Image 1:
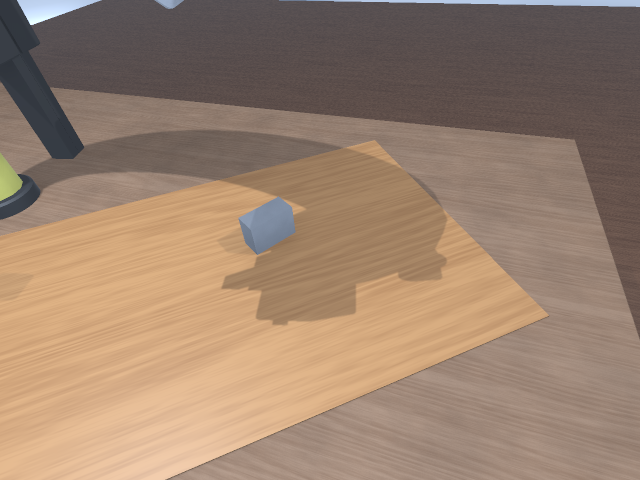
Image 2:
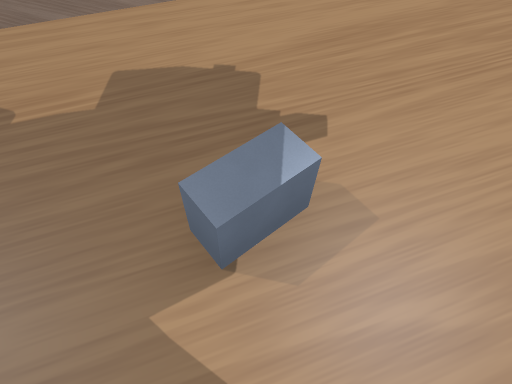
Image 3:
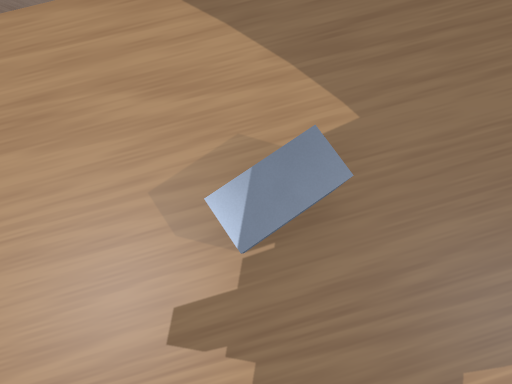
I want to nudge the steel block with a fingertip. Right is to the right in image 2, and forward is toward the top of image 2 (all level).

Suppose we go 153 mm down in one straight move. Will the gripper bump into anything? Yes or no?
No
